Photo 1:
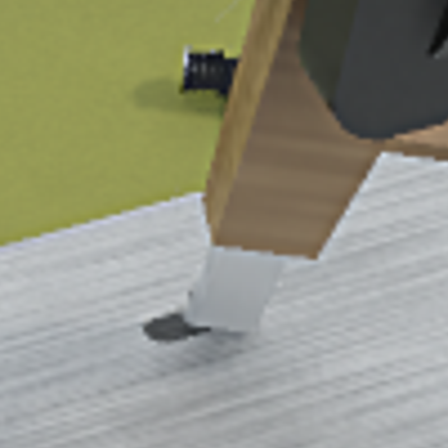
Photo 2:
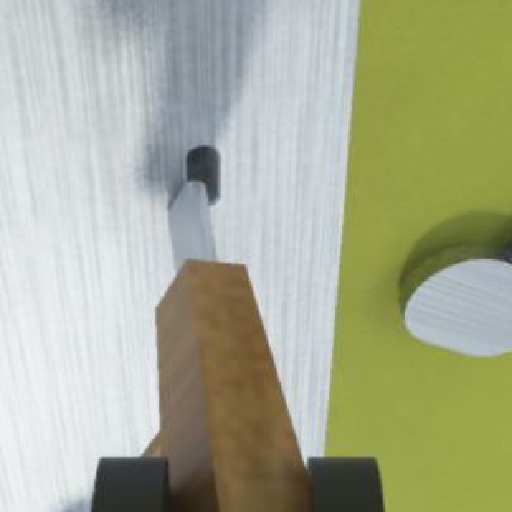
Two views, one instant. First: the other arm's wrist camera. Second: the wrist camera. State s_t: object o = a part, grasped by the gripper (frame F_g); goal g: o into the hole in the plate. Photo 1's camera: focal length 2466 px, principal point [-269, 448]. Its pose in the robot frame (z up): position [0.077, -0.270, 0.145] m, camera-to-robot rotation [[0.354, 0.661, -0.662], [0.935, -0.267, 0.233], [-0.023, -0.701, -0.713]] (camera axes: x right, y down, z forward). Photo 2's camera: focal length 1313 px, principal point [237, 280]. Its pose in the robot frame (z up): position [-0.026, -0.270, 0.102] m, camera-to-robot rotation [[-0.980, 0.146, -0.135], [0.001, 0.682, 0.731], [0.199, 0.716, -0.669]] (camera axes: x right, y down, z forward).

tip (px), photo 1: [219, 321]
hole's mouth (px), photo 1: [188, 320]
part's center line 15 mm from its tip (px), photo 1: [286, 163]
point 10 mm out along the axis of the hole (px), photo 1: [203, 218]
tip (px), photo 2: [186, 200]
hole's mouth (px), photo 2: [202, 178]
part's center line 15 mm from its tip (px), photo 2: [209, 350]
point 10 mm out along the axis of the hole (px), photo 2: [224, 259]
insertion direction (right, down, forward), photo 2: [-0.20, -0.72, 0.67]
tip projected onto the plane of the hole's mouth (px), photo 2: [184, 194]
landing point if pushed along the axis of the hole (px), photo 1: [218, 328]
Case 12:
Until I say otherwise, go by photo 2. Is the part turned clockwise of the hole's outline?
Yes.
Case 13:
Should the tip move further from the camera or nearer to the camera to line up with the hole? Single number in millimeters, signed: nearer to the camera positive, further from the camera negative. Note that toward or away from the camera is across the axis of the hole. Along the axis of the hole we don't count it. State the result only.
1
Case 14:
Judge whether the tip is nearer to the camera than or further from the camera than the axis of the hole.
further
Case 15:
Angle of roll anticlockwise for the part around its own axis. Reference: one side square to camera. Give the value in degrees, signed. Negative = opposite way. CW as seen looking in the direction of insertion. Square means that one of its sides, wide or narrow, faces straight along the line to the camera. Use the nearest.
-25
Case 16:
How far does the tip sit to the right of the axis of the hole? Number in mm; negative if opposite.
-2
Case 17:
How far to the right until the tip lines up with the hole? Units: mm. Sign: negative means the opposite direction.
2
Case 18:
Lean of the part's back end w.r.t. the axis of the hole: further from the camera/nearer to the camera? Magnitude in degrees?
11° further
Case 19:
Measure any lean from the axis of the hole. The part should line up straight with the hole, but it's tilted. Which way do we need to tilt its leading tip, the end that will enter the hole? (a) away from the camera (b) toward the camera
a
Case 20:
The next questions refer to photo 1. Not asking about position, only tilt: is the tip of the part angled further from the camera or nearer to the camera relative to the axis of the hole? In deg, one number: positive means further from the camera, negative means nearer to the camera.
-4
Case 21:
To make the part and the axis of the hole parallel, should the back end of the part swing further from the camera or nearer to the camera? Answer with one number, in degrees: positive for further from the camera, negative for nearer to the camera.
-4
